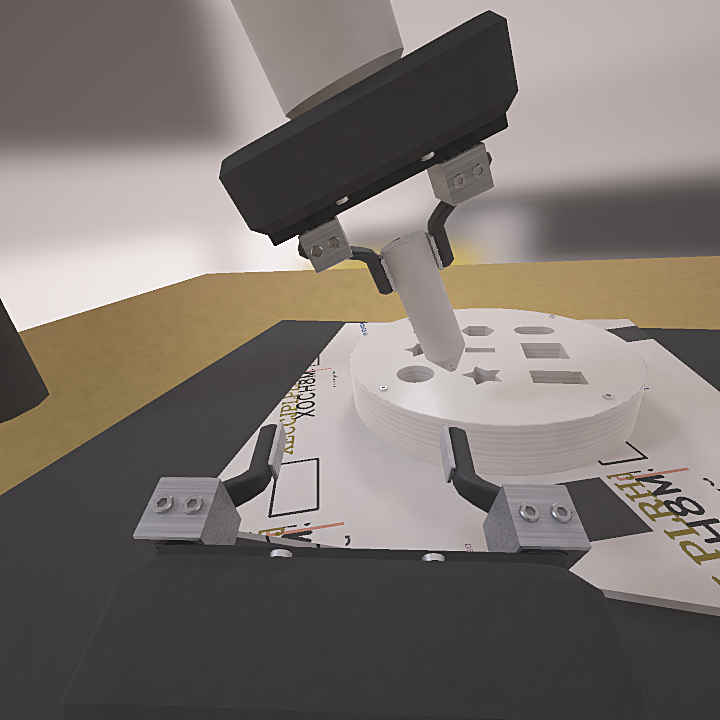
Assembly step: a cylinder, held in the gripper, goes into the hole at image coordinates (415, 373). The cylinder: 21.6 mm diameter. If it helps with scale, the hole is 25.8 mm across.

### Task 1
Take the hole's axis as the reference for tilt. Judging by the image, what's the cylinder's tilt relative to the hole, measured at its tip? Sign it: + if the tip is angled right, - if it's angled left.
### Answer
19°
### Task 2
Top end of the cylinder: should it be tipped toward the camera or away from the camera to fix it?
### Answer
away
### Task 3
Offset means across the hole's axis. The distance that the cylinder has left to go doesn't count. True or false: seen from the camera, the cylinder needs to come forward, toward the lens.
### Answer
False
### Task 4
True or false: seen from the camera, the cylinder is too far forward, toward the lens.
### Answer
True
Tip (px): (452, 369)
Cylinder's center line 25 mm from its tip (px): (437, 330)
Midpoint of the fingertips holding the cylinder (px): (416, 277)
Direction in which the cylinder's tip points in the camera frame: [0.42, 0.81, 0.41]
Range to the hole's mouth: 24.8 cm
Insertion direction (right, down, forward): [0.10, 0.91, 0.41]
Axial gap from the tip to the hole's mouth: 24 mm
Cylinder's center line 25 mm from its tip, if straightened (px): (453, 325)
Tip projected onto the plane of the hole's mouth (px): (452, 407)
